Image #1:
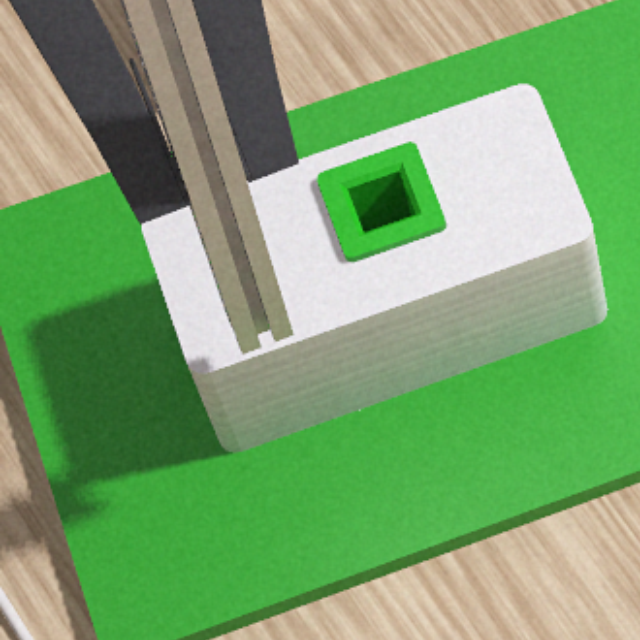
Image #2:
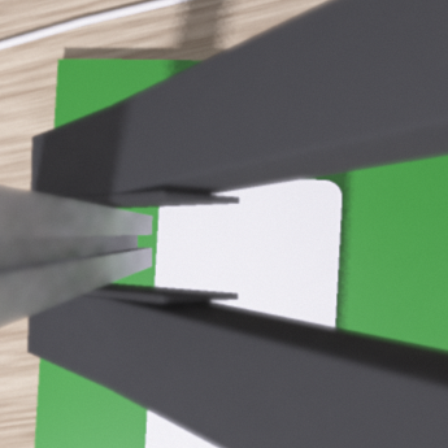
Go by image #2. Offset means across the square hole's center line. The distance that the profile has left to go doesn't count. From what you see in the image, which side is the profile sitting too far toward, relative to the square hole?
The left
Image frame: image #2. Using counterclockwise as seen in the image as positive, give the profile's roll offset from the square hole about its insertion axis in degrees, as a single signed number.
2
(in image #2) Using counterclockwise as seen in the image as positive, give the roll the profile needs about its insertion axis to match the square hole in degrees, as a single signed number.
-2
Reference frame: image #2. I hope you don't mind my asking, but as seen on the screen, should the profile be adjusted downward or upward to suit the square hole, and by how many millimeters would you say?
Downward, 31.1 mm
